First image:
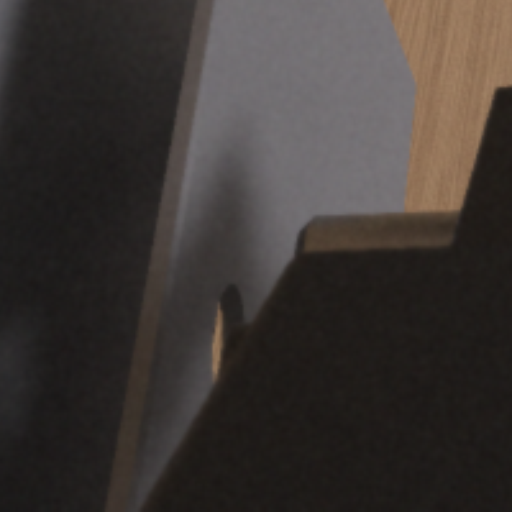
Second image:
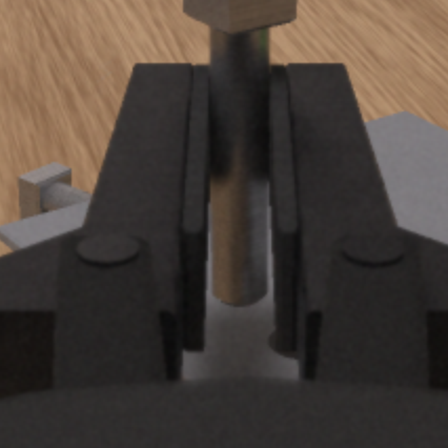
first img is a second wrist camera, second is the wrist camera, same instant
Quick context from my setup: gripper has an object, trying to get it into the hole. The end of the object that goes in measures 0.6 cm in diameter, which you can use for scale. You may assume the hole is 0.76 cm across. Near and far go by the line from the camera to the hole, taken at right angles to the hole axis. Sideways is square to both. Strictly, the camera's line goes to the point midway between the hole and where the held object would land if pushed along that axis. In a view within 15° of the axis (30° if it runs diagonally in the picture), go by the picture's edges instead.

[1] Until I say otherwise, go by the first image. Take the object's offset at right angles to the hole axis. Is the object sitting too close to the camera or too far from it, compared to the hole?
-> Too close
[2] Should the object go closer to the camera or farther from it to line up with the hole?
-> Farther
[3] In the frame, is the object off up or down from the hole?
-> up
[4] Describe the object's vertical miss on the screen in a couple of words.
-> Too far up
